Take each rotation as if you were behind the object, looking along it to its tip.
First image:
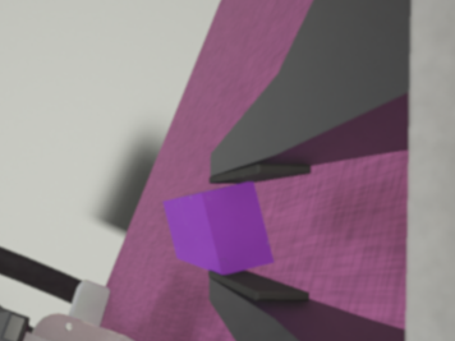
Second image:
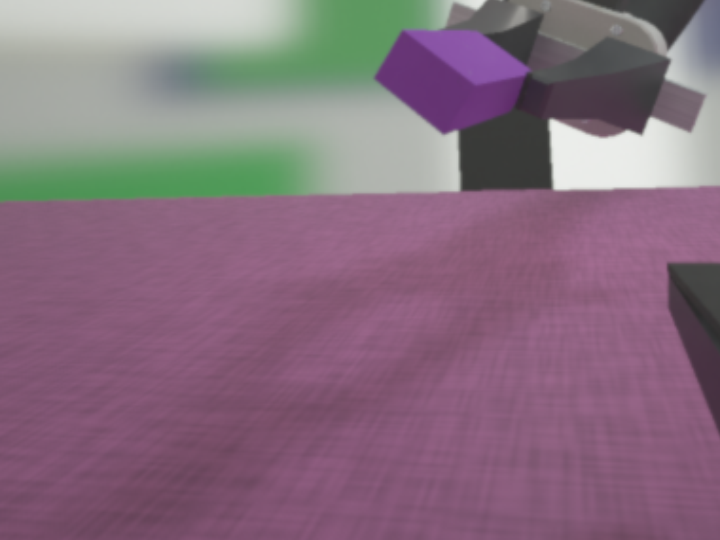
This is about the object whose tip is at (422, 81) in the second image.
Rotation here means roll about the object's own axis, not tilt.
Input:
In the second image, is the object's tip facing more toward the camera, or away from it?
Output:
toward

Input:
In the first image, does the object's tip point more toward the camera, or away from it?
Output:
away

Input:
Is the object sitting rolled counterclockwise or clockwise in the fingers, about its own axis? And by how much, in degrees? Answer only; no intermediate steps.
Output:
counterclockwise, 14°

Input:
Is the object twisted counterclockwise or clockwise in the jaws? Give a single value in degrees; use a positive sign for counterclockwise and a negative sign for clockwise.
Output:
14
